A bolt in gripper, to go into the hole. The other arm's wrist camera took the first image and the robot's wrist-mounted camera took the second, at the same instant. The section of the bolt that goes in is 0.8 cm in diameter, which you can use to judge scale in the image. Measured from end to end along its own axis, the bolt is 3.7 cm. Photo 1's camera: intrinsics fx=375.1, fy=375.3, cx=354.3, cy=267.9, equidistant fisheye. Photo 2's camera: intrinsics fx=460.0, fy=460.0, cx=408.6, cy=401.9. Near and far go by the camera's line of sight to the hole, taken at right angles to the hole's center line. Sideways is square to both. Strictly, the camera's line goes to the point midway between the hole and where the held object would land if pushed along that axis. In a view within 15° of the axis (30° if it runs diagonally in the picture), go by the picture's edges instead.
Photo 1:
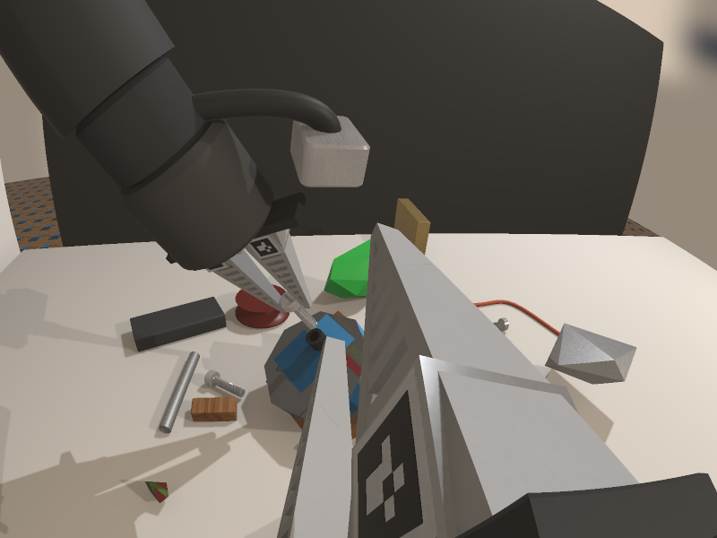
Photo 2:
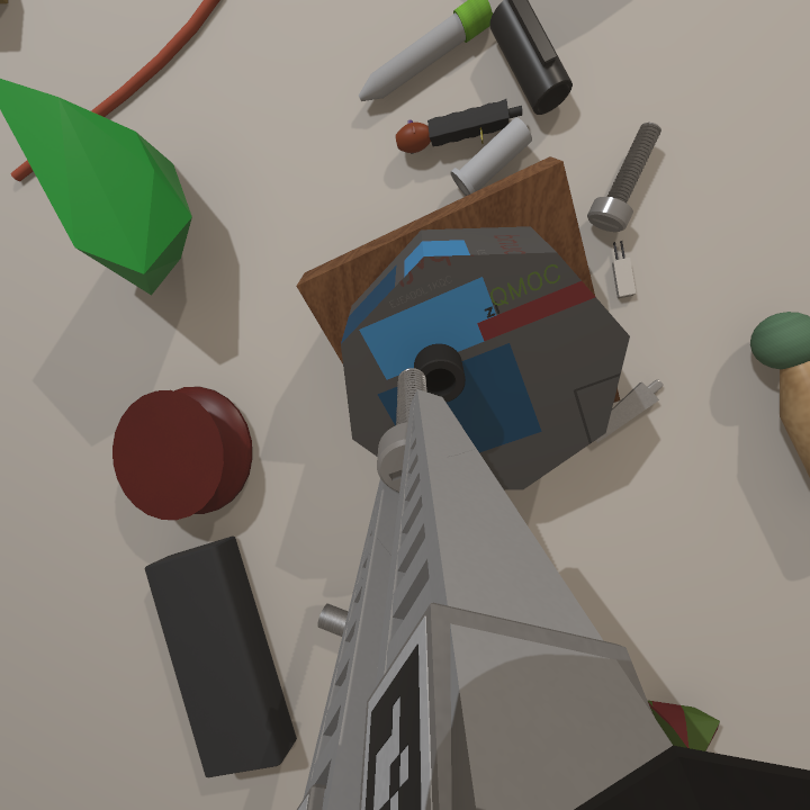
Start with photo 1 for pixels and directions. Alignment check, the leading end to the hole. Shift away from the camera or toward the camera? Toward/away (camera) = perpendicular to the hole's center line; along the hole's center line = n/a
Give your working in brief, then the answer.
Photo 1: leading end at [312, 324], hole at [313, 336]
Photo 2: leading end at [412, 380], hole at [439, 382]
Let g be the gap along the axis, d the offset away from photo 1's camera, and s the offset to the right in photo 1
s ≈ 5.5 mm
In photo 1 it looks 6.7 mm out along the axis: 0.65 g + 0.76 d - 0.01 s = 6.7
In photo 2 it looks -7.6 mm across the axis (right is positive): -0.96 d - 0.27 s = -7.6
Solving: g = 2.9 mm, d = 6.4 mm
Answer: toward

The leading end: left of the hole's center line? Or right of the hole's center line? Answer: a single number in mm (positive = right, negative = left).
+5.5
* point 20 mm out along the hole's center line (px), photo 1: [301, 323]
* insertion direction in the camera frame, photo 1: [0.38, 0.60, 0.71]
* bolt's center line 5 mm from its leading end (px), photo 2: [412, 389]
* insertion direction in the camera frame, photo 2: [0.00, -0.54, 0.84]
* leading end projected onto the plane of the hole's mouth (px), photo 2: [412, 374]
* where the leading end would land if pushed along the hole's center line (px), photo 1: [314, 326]

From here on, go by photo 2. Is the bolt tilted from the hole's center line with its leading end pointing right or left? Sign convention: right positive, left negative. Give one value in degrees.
0
